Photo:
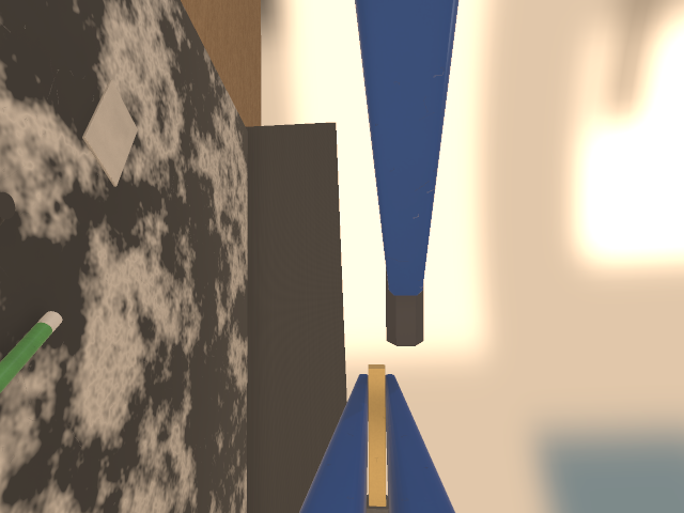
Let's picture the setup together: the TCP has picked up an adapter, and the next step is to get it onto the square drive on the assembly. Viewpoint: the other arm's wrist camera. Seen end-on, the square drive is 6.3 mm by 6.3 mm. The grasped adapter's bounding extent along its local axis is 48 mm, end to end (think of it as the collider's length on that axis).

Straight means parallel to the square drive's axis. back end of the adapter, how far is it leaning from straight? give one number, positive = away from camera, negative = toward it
-6°
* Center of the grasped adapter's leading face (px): x=404, y=341
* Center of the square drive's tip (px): x=376, y=366
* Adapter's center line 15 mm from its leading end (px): x=404, y=302
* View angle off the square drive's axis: 76 deg
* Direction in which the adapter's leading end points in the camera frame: [0.02, 0.99, 0.11]
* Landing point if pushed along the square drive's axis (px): x=405, y=366
